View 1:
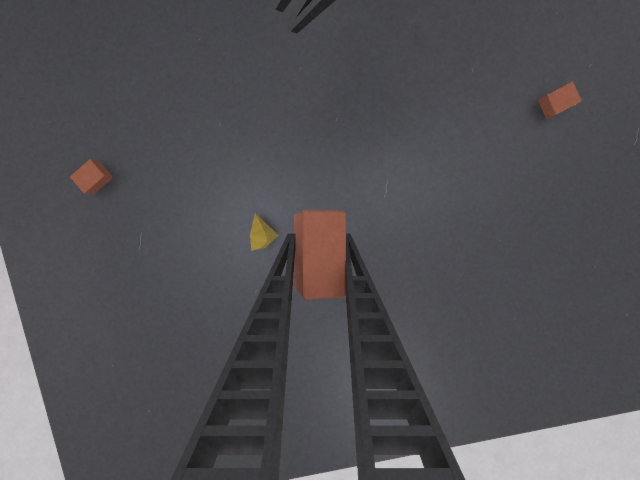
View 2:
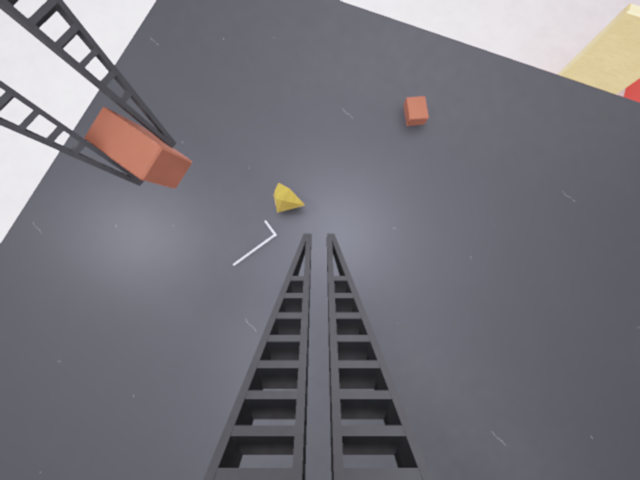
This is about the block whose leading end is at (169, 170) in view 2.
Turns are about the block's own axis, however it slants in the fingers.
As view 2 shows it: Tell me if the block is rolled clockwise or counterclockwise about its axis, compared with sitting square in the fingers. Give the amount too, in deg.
13° counterclockwise
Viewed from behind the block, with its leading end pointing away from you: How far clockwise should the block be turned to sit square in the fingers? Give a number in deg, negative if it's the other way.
-13
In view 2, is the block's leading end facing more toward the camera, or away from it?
toward
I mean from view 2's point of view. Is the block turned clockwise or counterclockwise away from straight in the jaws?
counterclockwise
